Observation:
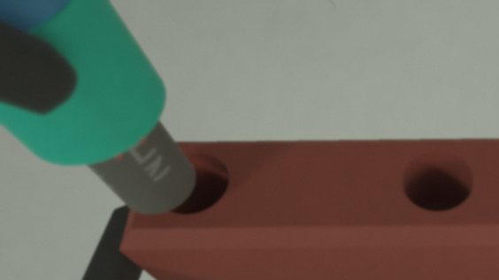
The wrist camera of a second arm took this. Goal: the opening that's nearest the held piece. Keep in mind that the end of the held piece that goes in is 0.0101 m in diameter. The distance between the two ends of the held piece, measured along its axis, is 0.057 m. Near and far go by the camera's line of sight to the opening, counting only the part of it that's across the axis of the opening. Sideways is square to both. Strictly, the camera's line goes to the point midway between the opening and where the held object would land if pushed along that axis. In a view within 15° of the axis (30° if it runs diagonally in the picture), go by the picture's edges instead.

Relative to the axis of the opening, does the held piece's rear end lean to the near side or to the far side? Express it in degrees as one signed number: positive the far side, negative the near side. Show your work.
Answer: If it were straight, the held piece would be seen about 42° from end-on
It's seen about 45° from end-on
Its rear end leans 45 - 42 = 3° to the far side, so its tip points to the near side
Answer: +3
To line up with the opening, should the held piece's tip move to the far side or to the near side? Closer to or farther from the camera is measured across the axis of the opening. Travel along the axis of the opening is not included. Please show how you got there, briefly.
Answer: Tip at (160, 185), opening at (192, 183)
Gap along the axis ≈ 4.0 mm
Pushed straight in, it lands at (173, 200)
Its miss has a component of 4.0 px to the near side
Scale that way ≈ 5.52 px/mm
Offset = 4.0 / 5.52 = 0.7 mm
Answer: Far side
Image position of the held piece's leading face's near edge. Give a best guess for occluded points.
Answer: (177, 206)
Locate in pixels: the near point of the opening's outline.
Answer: (211, 206)
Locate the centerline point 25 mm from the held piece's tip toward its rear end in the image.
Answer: (35, 40)
